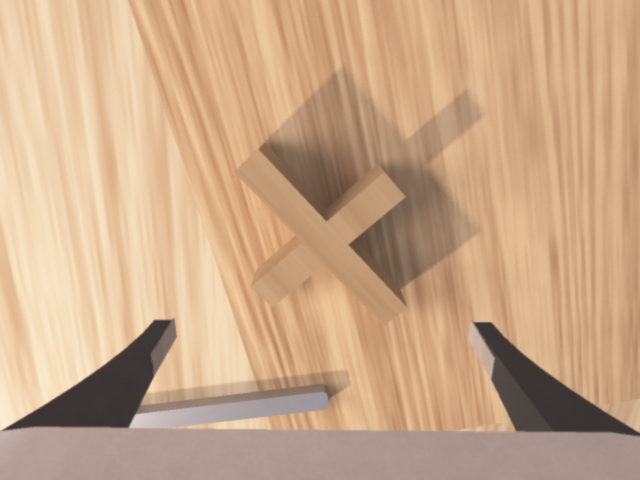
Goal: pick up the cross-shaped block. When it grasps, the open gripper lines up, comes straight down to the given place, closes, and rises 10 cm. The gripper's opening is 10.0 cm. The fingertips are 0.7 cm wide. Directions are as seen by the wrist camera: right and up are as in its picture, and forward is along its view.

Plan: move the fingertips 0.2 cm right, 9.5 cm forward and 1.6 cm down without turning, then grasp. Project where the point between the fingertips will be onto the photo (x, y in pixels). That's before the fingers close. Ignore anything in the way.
(324, 323)

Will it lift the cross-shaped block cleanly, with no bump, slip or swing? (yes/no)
no
